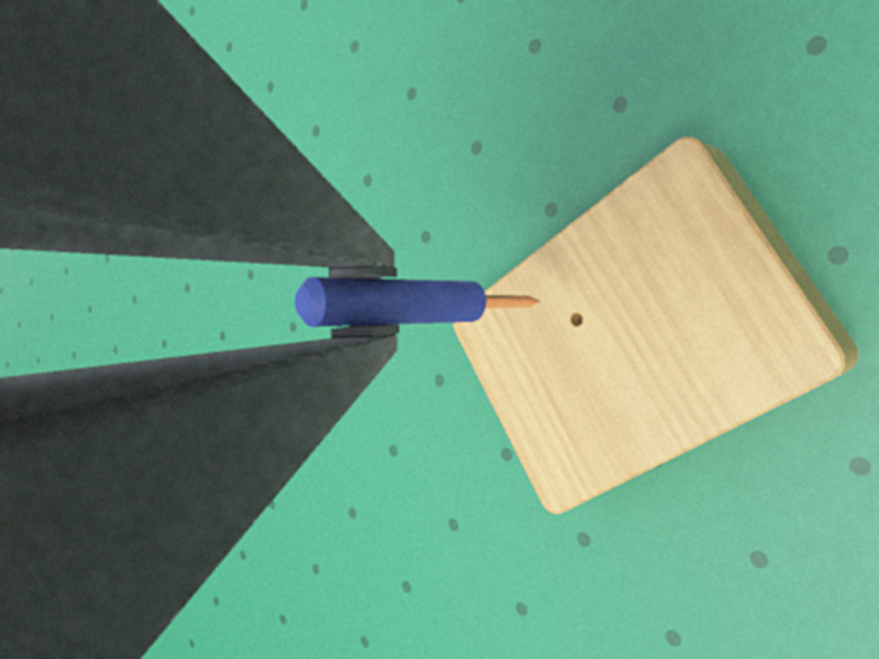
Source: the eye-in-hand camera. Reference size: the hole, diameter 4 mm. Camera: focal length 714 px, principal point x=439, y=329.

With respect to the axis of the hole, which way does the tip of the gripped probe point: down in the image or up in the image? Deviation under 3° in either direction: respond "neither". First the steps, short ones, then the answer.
Tip at x=539, y=301
50 mm back along its center line: x=391, y=301
If it were straight, that would be at x=415, y=306
The difference has a component of 6.7 px up in the image
At about 4.73 px/mm, that's 6.7 / 4.73 = 1.4 mm
Its back end leans asin(1.4 / 50) = 2° that way, so its tip points down in the image
Final answer: neither
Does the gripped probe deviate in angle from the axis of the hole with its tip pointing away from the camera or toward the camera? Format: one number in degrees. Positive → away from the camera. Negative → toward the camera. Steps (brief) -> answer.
If it were straight, the gripped probe would be seen about 31° from end-on
It's seen about 39° from end-on
Its back end leans 39 - 31 = 8° away from the camera, so its tip points toward the camera
Final answer: -8
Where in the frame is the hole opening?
x=575, y=319
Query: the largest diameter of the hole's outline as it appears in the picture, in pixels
14 px
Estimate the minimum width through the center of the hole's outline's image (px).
13 px
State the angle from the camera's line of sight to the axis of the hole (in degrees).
28°
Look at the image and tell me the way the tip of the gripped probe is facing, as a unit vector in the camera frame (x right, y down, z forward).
[0.73, -0.03, 0.68]
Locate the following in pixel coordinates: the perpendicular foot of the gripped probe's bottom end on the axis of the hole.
x=542, y=322
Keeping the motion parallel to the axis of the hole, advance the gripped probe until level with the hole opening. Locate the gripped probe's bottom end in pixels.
x=573, y=300
